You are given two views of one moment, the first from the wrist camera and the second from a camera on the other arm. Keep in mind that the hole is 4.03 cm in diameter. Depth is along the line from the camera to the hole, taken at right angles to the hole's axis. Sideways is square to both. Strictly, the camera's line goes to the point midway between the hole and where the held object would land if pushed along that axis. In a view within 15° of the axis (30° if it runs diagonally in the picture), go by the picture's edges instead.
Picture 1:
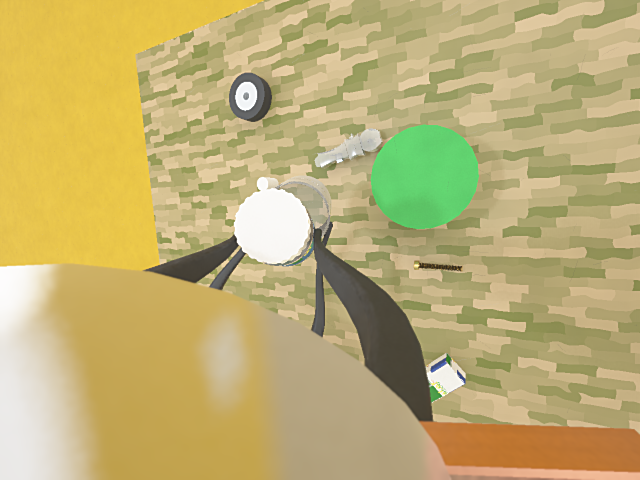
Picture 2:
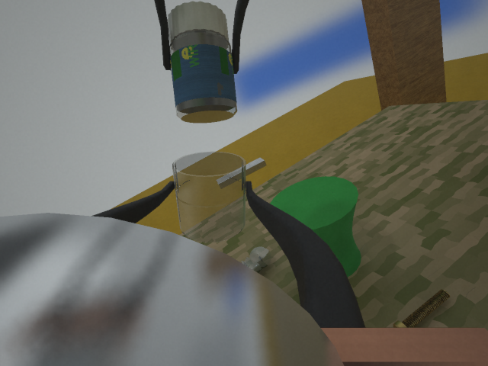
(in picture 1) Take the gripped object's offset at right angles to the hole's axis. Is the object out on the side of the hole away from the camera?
Yes
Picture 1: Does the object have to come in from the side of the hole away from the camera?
Yes
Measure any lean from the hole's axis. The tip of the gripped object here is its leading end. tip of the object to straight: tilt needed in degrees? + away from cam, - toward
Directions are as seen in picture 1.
-20°
